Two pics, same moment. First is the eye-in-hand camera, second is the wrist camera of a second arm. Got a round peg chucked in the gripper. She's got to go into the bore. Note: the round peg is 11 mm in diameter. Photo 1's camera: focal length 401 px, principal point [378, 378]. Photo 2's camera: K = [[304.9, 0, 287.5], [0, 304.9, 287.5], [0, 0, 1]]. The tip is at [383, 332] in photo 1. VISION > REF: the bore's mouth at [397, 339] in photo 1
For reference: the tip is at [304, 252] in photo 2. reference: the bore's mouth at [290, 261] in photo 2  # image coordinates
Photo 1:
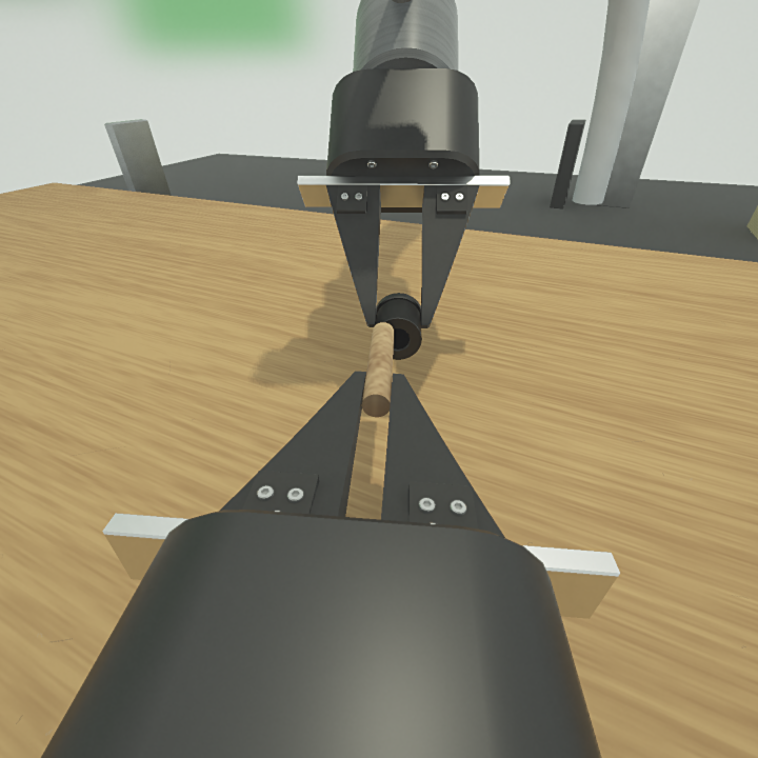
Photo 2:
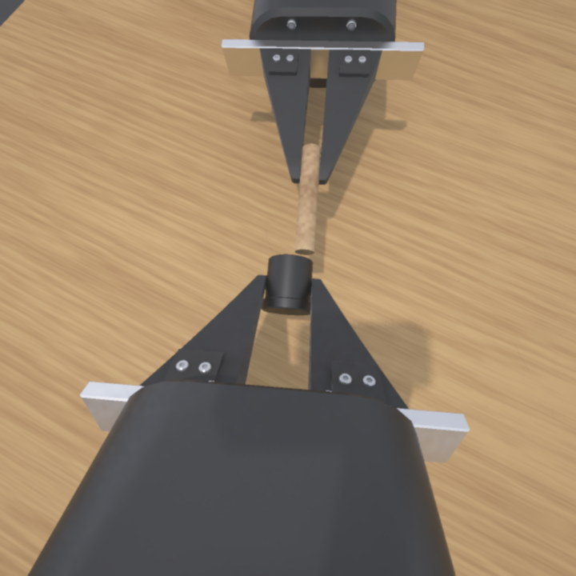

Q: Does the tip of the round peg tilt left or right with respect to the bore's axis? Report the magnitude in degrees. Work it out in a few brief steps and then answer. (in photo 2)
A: Tip at [304, 252]
50 mm back along its center line: [310, 169]
If it were straight, that would be at [310, 171]
The difference has a component of 0.3 px left
At about 1.71 px/mm, that's 0.3 / 1.71 = 0.2 mm
Its tail end leans asin(0.2 / 50) = 0° that way
Answer: 0°

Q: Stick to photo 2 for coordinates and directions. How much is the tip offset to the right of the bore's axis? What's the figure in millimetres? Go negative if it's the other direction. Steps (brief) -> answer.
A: Tip at [304, 252], bore at [290, 261]
Gap along the axis ≈ 3.7 mm
Pushed straight in, it lands at [304, 258]
Its miss has a component of 13.1 px right
Scale that way ≈ 1.78 px/mm
Offset = 13.1 / 1.78 = 7.4 mm
Answer: 7.4

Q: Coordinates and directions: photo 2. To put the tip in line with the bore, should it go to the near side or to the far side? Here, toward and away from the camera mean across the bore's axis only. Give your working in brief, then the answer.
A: Photo 2: tip at [304, 252], bore at [290, 261]
Photo 1: tip at [383, 332], bore at [397, 339]
Let g be the gap along the axis, d the offset away from photo 2's camera, and s the offset to the right in photo 2
s ≈ 7.4 mm
In photo 2 it looks 5.4 mm out along the axis: 0.96 g - 0.29 d + 0.01 s = 5.4
In photo 1 it looks -3.6 mm out along the axis: 0.49 g + 0.87 d + 0.03 s = -3.6
Solving: g = 3.6 mm, d = -6.4 mm
Answer: far side

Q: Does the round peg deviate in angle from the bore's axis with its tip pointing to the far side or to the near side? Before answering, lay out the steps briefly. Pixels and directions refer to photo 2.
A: Tip at [304, 252]
50 mm back along its center line: [310, 169]
If it were straight, that would be at [310, 171]
The difference has a component of 1.6 px to the near side
At about 1.0 px/mm, that's 1.6 / 1.0 = 1.6 mm
Its tail end leans asin(1.6 / 50) = 2° that way, so its tip points to the far side
Answer: far side
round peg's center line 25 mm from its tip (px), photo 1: [380, 356]
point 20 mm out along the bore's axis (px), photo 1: [397, 360]
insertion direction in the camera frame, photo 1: [0.06, -0.57, 0.82]
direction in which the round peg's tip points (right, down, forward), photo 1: [0.05, -0.55, 0.84]
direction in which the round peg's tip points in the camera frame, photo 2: [-0.07, 0.98, -0.17]
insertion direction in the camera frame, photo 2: [-0.08, 0.98, -0.20]
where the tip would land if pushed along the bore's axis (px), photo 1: [383, 328]
